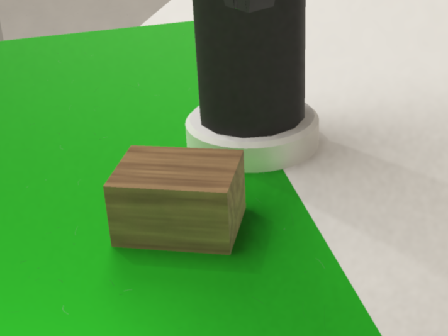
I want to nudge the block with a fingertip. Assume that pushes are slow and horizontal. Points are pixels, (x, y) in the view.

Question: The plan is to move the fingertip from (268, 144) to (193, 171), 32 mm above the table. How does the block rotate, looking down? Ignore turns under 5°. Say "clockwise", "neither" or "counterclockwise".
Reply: clockwise
